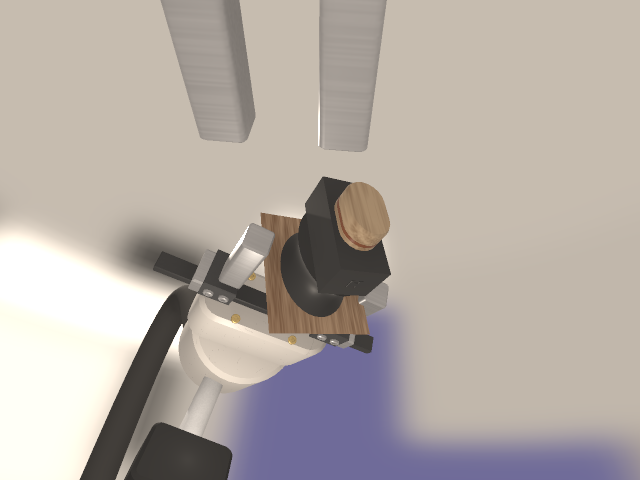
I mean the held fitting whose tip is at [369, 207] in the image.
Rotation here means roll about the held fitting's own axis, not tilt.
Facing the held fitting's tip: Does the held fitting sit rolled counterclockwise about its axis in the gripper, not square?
Yes
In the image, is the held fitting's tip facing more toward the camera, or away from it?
Toward
